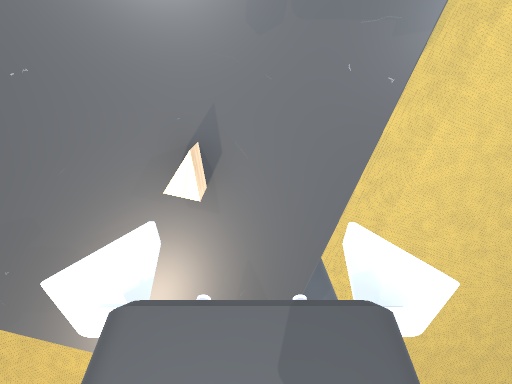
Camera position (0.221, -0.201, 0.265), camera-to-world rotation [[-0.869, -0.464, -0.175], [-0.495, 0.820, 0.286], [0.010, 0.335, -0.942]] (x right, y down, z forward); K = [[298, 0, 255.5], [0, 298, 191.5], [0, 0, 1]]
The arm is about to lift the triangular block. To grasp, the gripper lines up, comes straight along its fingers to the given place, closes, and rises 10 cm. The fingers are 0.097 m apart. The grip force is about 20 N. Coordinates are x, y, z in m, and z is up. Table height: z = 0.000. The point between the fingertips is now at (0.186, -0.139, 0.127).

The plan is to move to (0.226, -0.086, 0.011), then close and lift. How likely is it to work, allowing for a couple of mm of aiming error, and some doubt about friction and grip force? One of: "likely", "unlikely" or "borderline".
unlikely

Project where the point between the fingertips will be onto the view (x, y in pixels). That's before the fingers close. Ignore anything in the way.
(185, 200)

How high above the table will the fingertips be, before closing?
0.011 m
